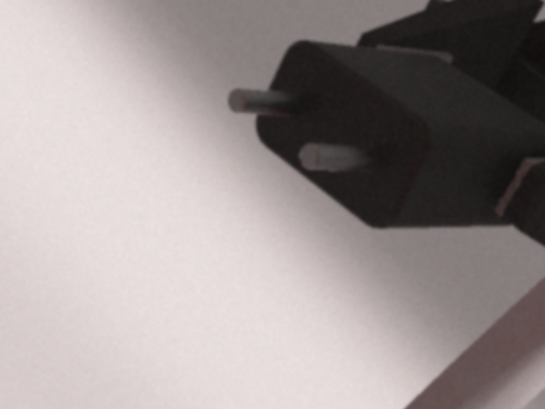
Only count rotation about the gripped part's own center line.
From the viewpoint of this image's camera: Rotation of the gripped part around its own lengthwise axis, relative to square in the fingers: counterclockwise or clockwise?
counterclockwise
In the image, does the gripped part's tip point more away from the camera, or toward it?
toward
